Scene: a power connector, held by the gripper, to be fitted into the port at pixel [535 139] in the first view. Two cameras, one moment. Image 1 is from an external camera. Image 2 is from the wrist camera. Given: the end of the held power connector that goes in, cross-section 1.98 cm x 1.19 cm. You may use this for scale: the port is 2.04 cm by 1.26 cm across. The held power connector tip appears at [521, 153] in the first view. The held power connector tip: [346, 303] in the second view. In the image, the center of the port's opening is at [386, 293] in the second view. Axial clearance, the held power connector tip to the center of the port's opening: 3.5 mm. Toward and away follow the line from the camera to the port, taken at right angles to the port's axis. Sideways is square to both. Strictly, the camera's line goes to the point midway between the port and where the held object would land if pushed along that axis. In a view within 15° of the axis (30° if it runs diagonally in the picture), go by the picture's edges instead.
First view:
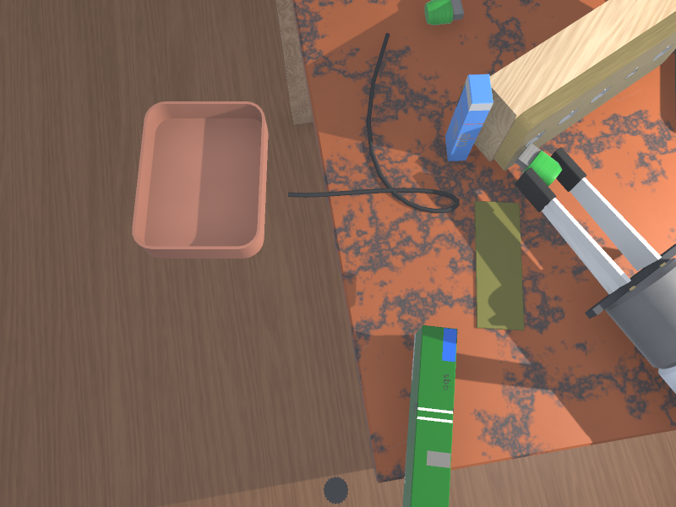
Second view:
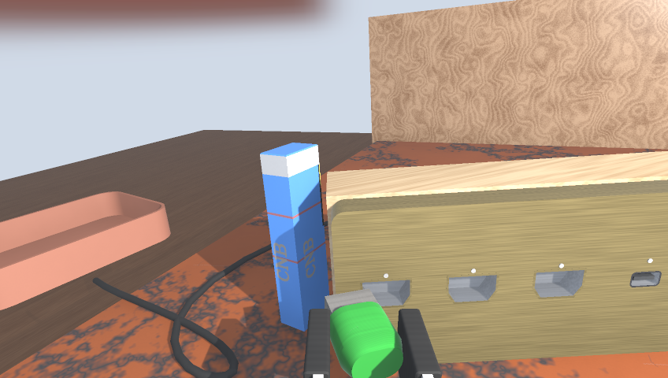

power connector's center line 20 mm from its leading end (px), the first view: [540, 167]
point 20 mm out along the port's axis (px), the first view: [550, 156]
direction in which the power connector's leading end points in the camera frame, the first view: [-0.77, -0.62, 0.11]
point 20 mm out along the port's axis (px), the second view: [393, 323]
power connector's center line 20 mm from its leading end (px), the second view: [363, 336]
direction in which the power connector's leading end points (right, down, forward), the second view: [-0.29, -0.36, 0.89]
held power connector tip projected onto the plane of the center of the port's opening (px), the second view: [346, 298]
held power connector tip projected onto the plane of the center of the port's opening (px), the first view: [518, 150]

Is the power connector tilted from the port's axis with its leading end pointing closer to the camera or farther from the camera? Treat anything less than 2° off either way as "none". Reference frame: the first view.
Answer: closer

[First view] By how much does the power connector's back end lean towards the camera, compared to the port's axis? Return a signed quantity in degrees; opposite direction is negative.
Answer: -12.3

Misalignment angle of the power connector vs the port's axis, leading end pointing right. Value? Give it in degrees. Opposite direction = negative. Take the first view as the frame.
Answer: -11.4

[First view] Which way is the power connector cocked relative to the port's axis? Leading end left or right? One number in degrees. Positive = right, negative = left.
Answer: -11.4

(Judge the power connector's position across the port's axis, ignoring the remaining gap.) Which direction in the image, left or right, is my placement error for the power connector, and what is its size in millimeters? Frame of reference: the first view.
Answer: Left, 16 mm

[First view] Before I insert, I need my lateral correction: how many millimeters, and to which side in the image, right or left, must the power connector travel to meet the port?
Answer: 16 mm, right

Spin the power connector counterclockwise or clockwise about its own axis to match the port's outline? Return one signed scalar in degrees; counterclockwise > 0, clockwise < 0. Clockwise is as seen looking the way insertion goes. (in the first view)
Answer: 3.7
